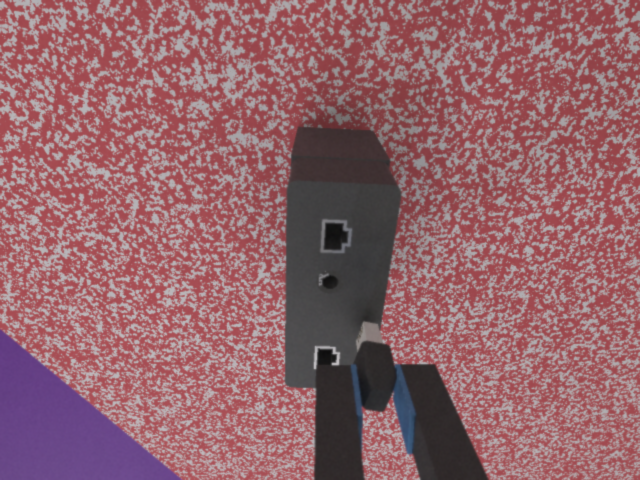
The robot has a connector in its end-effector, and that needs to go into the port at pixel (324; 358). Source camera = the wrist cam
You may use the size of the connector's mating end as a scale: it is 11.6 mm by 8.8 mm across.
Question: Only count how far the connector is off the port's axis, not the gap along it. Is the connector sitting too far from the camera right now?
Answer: No
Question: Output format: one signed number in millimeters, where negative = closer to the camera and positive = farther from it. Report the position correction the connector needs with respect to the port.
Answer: 17.3
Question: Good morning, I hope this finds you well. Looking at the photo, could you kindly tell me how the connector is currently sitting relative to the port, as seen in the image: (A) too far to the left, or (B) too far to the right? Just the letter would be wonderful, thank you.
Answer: B
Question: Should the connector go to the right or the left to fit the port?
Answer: It should go to the left.
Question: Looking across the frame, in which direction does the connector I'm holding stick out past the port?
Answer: To the right.
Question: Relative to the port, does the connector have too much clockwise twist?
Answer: Yes.
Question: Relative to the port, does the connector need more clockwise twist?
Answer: No.
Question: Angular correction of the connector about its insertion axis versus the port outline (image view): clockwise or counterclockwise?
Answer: counterclockwise
